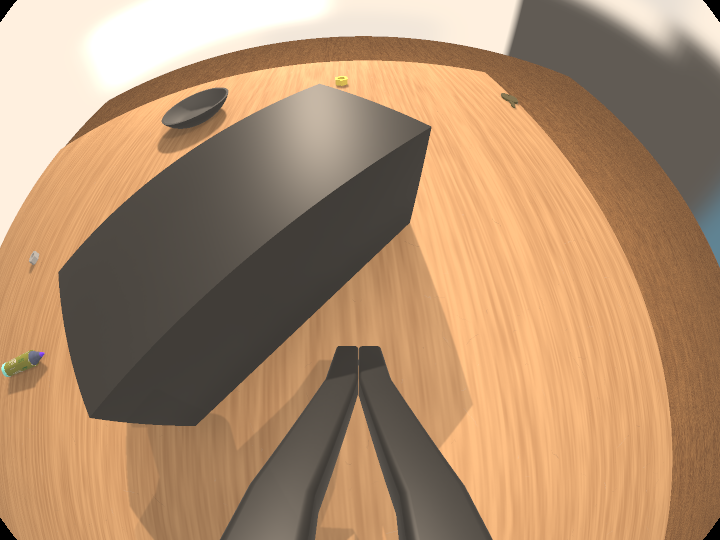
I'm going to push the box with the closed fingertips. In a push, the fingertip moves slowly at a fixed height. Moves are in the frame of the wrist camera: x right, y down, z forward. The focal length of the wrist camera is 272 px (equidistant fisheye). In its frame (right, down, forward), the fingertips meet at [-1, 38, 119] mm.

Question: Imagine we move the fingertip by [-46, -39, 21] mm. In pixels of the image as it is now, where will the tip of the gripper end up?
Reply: [272, 269]

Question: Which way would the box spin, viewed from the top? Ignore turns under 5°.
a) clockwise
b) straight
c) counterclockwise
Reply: b
